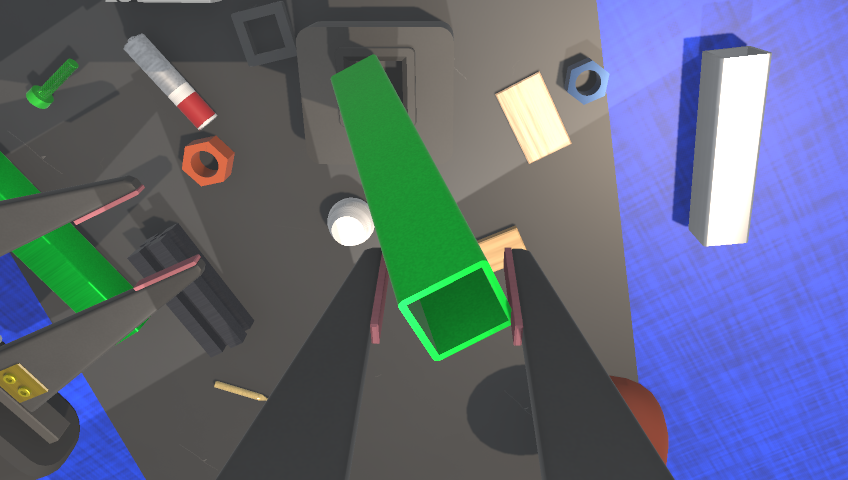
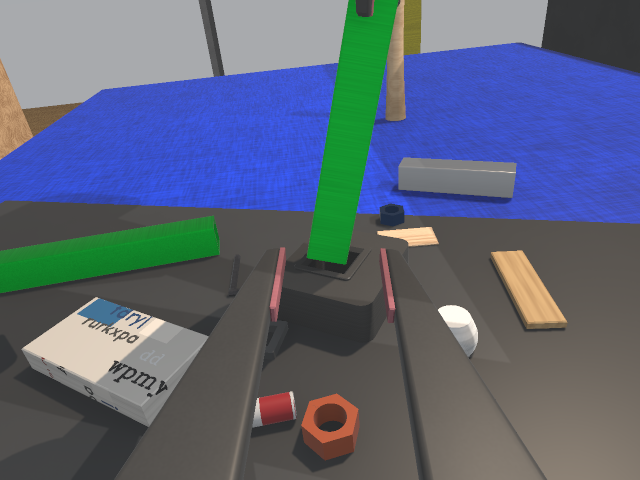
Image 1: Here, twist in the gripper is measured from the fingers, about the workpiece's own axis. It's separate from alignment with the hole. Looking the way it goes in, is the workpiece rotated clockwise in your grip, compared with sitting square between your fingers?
No

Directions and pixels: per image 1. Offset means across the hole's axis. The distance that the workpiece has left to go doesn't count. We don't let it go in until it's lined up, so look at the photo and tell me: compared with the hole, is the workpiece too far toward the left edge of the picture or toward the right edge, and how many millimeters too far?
Toward the left edge, 4.2 mm

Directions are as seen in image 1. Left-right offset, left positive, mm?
4.2 mm

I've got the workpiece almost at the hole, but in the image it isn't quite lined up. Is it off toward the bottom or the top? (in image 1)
top

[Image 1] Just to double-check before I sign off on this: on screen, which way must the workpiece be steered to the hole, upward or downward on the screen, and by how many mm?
Downward, 1.2 mm

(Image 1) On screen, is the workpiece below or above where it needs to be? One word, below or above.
above

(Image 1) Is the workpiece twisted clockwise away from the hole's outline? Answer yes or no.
No

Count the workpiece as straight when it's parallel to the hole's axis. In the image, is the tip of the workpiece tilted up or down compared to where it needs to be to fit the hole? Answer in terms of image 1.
up

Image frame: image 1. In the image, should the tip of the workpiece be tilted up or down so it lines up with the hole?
down

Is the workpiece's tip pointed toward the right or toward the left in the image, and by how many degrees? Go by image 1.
Toward the left, 15°

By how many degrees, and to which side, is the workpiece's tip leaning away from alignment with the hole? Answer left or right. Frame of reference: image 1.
15 degrees, left

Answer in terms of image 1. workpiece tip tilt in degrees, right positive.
-15
